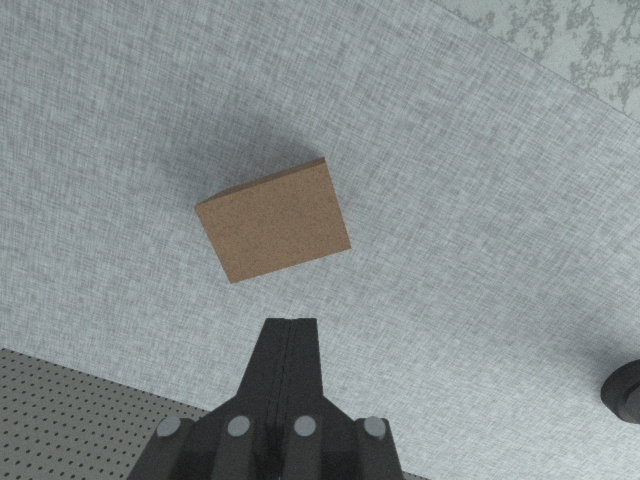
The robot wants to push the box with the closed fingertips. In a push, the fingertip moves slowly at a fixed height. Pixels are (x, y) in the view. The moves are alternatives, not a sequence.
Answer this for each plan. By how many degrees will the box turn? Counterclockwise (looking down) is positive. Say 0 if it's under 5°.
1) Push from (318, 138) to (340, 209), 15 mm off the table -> -43
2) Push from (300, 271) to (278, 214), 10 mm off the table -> -18
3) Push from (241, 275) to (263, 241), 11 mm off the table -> -6
